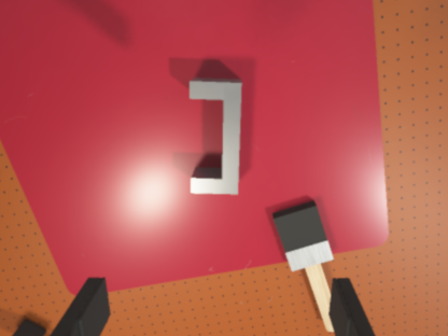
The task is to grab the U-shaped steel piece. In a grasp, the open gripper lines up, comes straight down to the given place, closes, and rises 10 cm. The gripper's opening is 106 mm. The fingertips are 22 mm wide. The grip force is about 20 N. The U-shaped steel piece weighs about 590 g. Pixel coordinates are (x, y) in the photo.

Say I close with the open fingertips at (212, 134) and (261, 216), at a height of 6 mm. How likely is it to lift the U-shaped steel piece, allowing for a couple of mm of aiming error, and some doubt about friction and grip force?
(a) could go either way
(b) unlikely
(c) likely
a
